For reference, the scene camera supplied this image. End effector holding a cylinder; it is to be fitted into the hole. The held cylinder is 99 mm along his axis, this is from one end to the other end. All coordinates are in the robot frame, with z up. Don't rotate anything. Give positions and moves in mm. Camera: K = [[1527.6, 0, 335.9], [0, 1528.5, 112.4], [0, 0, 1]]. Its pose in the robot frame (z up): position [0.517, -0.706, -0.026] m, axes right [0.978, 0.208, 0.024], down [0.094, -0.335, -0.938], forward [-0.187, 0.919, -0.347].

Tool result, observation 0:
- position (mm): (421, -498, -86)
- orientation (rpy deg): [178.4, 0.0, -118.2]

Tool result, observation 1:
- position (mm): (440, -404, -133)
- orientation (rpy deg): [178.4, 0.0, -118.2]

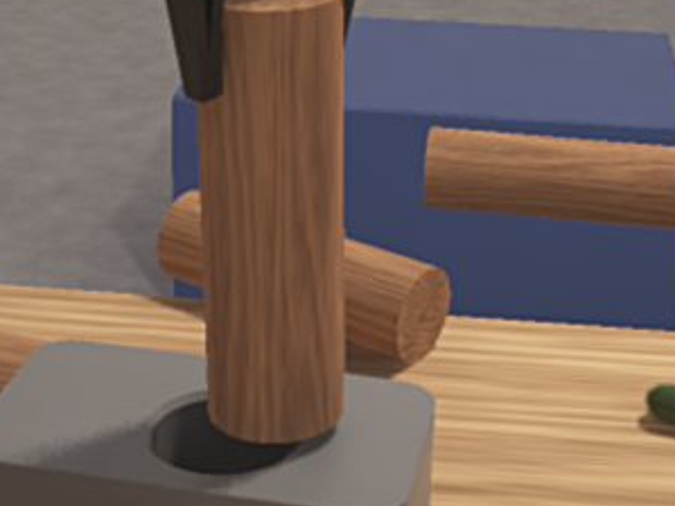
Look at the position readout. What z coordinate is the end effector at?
-133 mm
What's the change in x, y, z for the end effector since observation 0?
(19, 94, -47)
